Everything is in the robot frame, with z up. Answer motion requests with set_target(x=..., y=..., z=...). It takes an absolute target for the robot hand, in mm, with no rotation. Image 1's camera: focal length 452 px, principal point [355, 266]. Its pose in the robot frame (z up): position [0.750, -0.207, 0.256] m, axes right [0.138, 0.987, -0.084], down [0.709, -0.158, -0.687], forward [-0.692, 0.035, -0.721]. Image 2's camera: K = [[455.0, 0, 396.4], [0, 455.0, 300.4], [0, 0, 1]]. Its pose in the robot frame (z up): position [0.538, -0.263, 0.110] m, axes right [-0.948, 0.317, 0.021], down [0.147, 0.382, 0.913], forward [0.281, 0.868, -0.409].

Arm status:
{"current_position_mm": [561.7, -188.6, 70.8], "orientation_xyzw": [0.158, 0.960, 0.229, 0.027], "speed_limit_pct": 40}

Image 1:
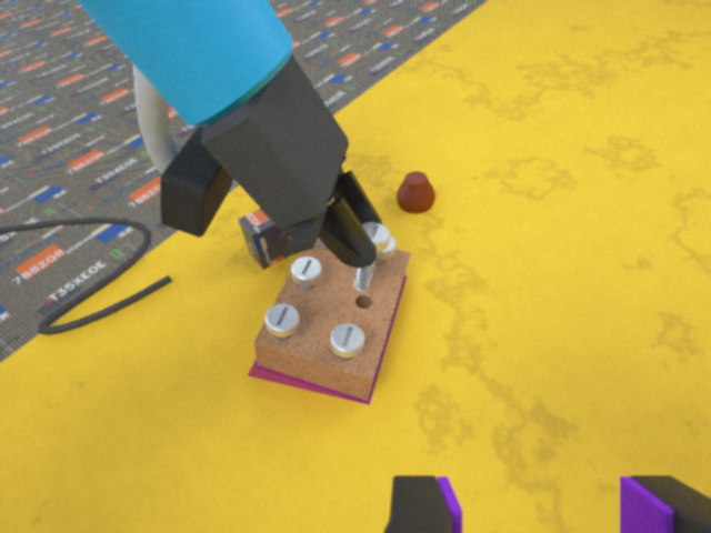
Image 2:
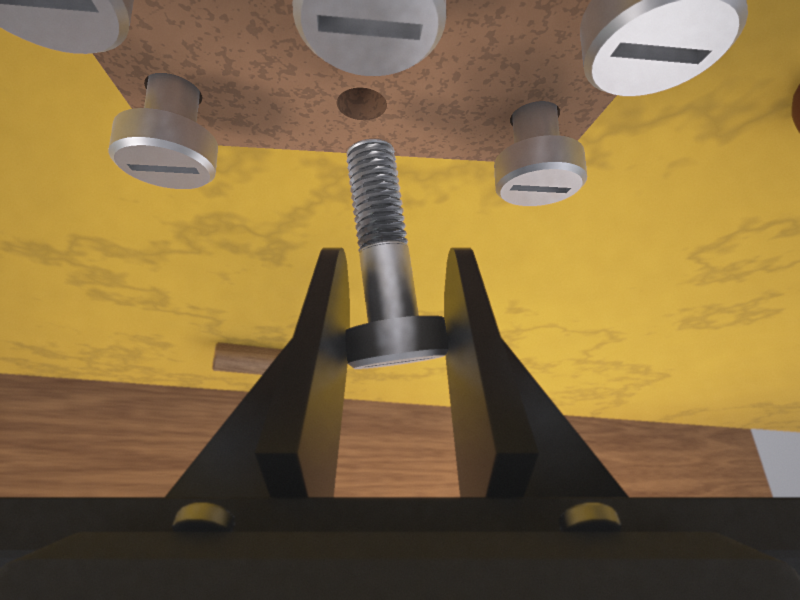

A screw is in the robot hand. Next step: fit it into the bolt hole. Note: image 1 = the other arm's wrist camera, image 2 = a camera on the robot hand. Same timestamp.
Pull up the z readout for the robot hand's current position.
70.8
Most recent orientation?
[0.158, 0.960, 0.229, 0.027]
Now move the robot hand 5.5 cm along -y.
set_target(x=561.7, y=-243.6, z=70.8)
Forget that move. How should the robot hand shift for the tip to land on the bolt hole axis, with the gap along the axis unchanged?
set_target(x=564.8, y=-186.0, z=70.1)
